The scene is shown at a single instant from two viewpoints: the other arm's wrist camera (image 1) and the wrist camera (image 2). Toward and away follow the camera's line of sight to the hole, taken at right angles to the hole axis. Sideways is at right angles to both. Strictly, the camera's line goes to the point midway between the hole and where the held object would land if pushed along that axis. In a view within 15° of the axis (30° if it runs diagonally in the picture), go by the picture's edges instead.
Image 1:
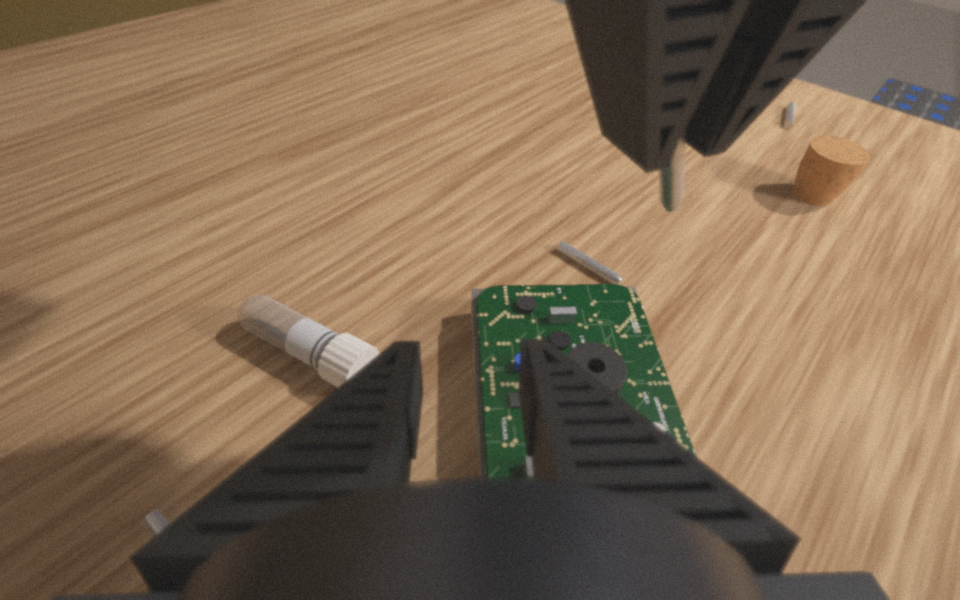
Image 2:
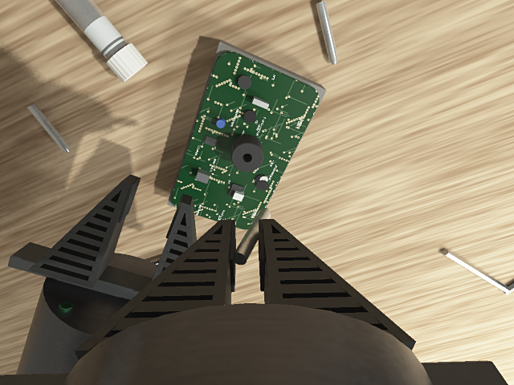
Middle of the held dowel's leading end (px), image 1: (671, 207)
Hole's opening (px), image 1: (596, 365)
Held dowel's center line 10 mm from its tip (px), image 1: (671, 170)
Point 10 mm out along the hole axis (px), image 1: (604, 343)
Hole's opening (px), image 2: (247, 157)
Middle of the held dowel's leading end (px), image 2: (266, 210)
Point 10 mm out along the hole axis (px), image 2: (247, 166)
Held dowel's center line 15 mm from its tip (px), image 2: (254, 232)
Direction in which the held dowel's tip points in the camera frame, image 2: [0.30, -0.44, 0.85]
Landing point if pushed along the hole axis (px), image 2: (260, 156)
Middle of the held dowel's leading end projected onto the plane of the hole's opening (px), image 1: (614, 354)
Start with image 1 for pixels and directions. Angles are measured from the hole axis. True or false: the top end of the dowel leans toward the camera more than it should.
True
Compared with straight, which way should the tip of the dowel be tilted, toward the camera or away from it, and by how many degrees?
Toward the camera, 13°
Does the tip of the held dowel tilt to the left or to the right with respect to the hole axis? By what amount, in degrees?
Right, 15°
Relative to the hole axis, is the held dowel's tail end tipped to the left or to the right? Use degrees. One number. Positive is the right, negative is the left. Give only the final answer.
-15
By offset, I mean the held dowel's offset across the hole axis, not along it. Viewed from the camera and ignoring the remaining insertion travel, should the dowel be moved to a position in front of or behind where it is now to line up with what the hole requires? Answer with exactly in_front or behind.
in_front
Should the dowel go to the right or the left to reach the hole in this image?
The left
